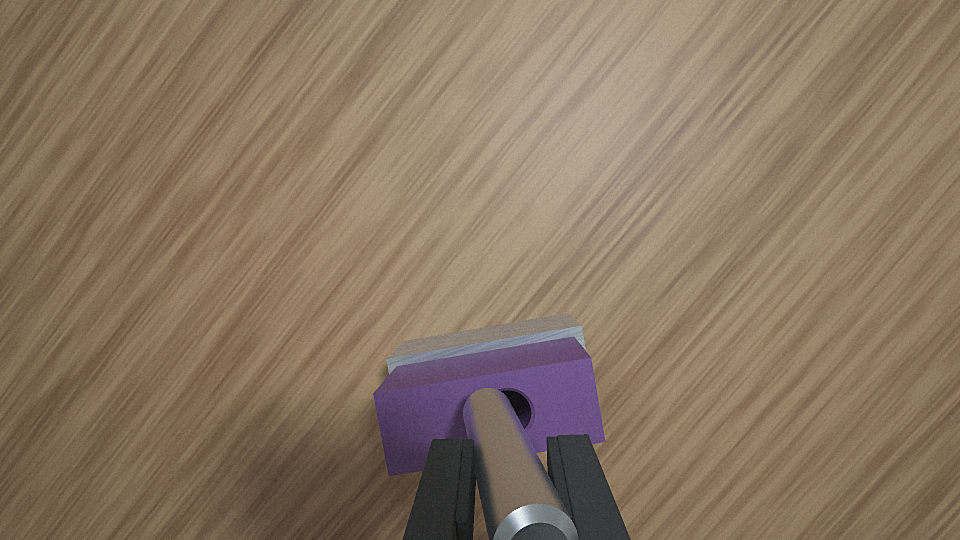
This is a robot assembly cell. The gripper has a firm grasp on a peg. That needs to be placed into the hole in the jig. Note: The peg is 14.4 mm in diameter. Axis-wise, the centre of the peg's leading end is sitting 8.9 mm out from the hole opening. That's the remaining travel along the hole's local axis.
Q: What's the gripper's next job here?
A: Tilt the peg's back end 8.3 degrees left, pivoting on its tip. Shift the peg 6.6 mm right and 4.1 mm away from the camera. Then slide it straight in.

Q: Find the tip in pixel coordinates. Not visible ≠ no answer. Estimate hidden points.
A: (486, 409)

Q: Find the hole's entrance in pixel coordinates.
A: (508, 414)

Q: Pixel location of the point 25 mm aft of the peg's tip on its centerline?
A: (498, 443)

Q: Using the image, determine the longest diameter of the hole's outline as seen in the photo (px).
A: 47 px

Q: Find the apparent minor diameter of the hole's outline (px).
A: 45 px

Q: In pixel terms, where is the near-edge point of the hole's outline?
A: (508, 391)

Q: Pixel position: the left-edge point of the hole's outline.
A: (484, 413)

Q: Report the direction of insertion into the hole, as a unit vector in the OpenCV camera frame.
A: [0.04, -0.05, 1.00]

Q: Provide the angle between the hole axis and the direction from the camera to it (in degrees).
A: 18.9 degrees

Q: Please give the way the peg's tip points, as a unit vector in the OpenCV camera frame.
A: [-0.10, -0.05, 0.99]

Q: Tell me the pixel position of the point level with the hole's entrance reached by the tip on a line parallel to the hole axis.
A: (487, 400)

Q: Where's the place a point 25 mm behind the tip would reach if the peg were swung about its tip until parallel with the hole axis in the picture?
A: (483, 443)
